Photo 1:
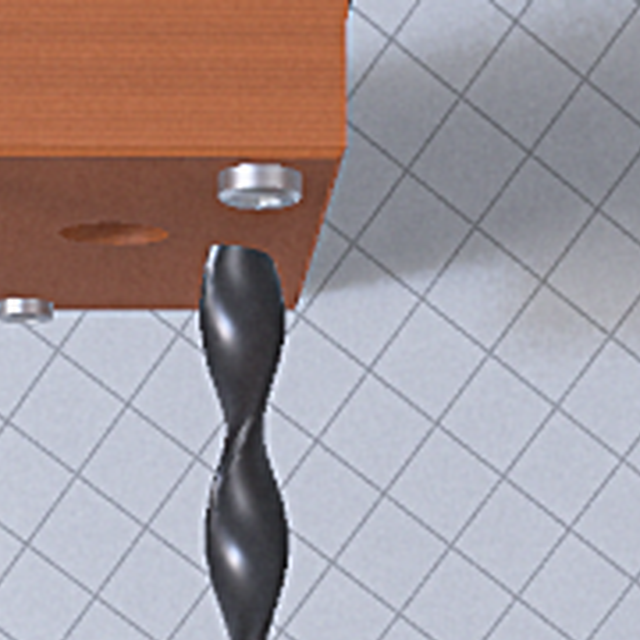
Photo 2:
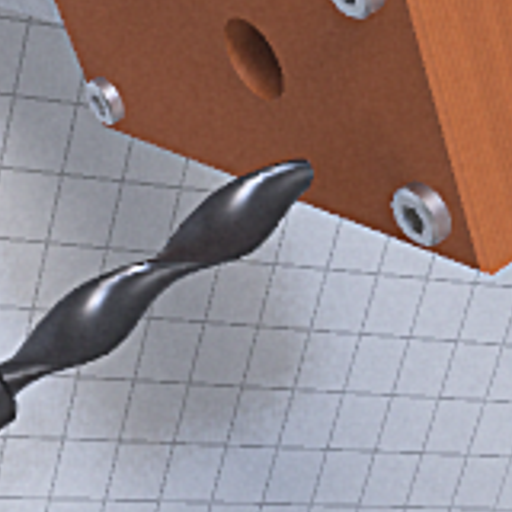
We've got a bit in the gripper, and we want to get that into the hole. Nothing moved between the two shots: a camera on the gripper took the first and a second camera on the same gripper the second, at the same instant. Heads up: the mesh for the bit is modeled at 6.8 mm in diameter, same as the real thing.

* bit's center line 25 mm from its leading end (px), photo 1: x=247, y=582
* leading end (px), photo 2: x=298, y=176

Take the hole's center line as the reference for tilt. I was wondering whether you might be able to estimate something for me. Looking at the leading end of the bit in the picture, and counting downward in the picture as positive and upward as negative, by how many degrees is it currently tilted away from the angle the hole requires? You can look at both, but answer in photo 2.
-2.2°

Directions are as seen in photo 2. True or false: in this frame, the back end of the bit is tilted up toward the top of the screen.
False
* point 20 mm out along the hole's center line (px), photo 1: x=117, y=490
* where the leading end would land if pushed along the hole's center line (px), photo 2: x=319, y=163
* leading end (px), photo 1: x=241, y=252
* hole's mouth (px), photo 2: x=253, y=59

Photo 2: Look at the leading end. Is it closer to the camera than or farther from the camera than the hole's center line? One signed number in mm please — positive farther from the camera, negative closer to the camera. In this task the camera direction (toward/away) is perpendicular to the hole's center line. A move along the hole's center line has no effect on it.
-0.3
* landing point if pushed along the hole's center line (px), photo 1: x=241, y=220
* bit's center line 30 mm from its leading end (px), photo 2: x=45, y=353
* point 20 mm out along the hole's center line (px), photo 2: x=79, y=168
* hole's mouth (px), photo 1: x=113, y=234
